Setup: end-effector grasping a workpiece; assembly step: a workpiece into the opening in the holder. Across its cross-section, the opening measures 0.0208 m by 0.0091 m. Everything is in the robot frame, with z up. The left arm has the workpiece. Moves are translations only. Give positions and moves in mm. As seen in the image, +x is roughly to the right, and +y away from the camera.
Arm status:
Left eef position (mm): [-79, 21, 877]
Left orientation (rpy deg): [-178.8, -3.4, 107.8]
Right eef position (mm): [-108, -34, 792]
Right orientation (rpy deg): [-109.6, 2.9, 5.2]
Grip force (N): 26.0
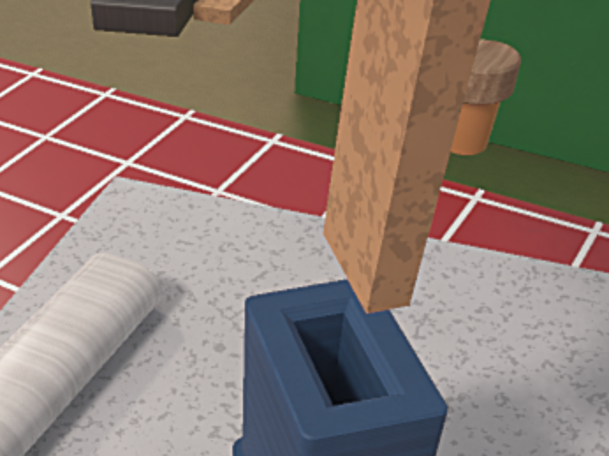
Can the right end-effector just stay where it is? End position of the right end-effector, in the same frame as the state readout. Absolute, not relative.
[-108, -34, 792]
